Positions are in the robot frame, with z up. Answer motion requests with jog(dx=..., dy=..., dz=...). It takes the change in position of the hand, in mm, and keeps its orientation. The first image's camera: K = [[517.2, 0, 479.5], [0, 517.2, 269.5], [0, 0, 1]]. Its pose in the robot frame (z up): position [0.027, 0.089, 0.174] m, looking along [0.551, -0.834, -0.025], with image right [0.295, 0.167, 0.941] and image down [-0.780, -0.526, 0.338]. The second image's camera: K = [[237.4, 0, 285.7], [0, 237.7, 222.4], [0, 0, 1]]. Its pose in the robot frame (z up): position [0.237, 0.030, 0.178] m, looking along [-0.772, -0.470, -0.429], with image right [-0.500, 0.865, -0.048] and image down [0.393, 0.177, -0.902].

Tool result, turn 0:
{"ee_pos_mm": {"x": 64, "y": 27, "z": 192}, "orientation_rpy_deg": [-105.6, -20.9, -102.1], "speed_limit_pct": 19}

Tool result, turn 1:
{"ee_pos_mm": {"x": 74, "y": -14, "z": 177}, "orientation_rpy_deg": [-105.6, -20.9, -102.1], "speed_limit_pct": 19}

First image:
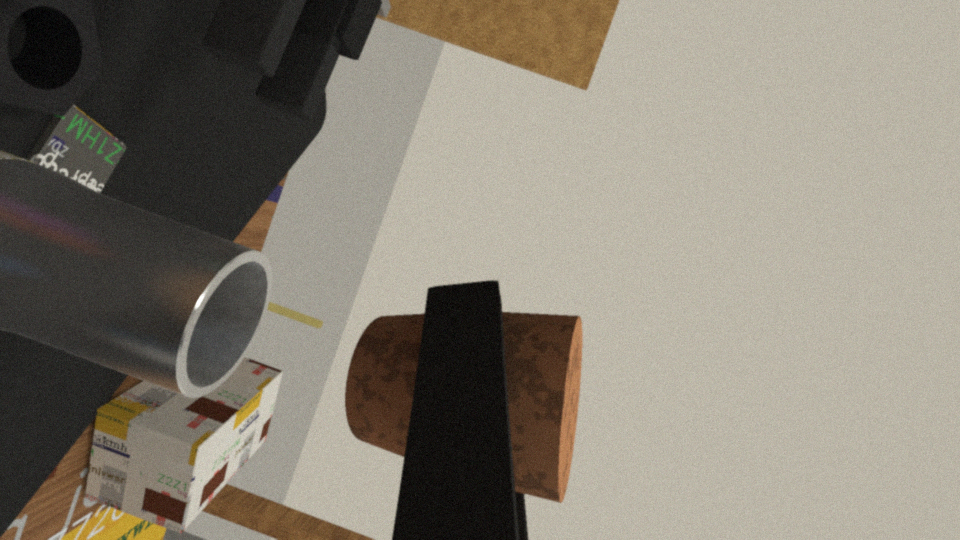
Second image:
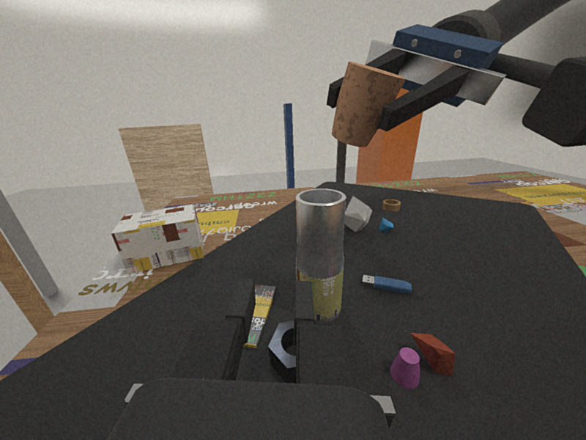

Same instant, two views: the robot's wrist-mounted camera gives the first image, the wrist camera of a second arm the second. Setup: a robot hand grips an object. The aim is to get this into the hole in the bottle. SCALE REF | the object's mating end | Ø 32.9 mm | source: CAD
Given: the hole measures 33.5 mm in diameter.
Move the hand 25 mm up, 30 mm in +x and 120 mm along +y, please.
jog(dx=30, dy=120, dz=25)
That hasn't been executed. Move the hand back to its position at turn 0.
jog(dx=-10, dy=41, dz=15)
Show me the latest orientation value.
[-105.6, -20.9, -102.1]
